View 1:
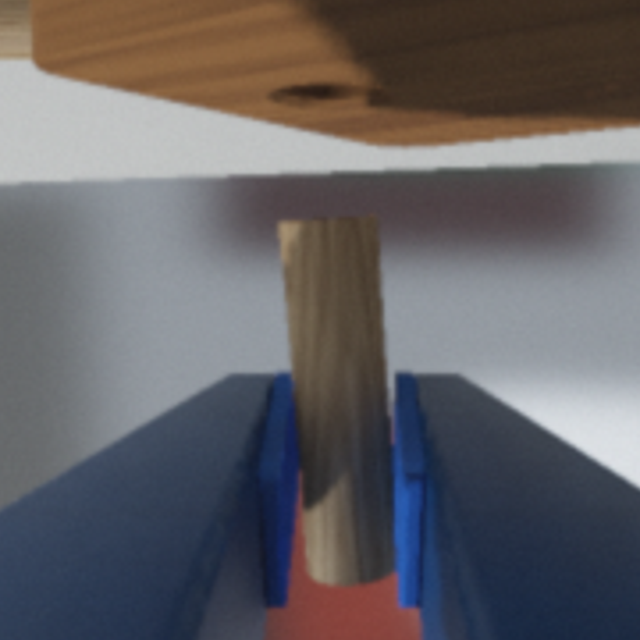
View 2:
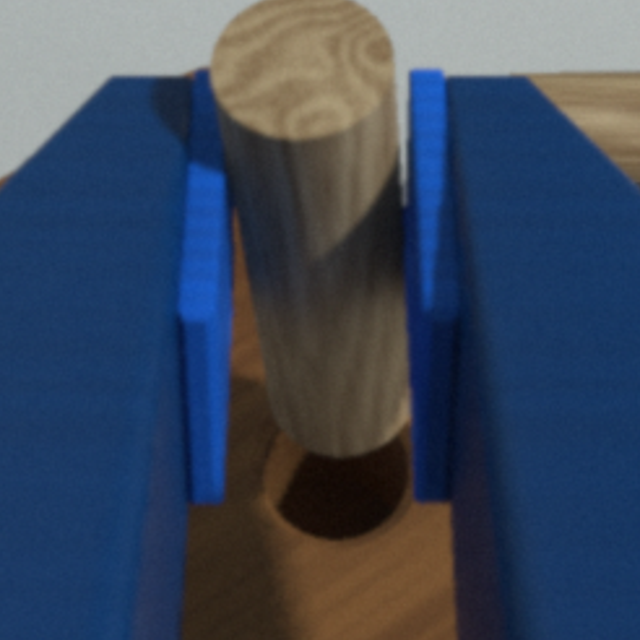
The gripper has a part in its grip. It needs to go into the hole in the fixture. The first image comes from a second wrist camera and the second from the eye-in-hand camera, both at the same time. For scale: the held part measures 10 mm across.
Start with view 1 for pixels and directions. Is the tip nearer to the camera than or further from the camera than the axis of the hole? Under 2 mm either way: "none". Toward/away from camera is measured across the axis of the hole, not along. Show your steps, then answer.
View 1: tip at (328, 219), hole at (331, 97)
View 2: tip at (342, 388), hole at (335, 465)
Let g be the gap along the axis, d the offset away from view 1's camera, and s the offset to the right in view 1
s ≈ -0.3 mm
In view 1 it looks 11.6 mm out along the axis: 0.98 g + 0.19 d = 11.6
In view 2 it looks 5.1 mm out along the axis: 0.36 g + 0.93 d + 0.01 s = 5.1
Solving: g = 11.6 mm, d = 1.0 mm
Answer: none
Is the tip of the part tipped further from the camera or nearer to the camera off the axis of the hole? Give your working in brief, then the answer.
If it were straight, the part would be seen about 86° from end-on
It's seen about 91° from end-on
Its tail end leans 91 - 86 = 5° further from the camera, so its tip points nearer to the camera
Answer: nearer
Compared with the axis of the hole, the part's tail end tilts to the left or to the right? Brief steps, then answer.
Tip at (328, 219)
30 mm back along its center line: (348, 502)
If it were straight, that would be at (329, 510)
The difference has a component of 19.5 px to the right
At about 9.43 px/mm, that's 19.5 / 9.43 = 2.1 mm
Its tail end leans asin(2.1 / 30) = 4° that way, so its tip points to the left
Answer: right
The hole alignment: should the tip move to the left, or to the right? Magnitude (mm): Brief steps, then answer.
Tip at (328, 219), hole at (331, 97)
Gap along the axis ≈ 11.6 mm
Pushed straight in, it lands at (327, 99)
Its miss has a component of 3.3 px to the left
Scale that way ≈ 10.2 px/mm
Offset = 3.3 / 10.2 = 0.3 mm
Answer: right, 0.3 mm
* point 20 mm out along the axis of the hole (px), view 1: (331, 303)
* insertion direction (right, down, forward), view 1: [0.00, -0.99, -0.13]
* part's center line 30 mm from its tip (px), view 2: (311, 138)
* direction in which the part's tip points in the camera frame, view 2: [0.07, 0.62, 0.78]
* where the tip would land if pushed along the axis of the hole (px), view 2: (340, 453)
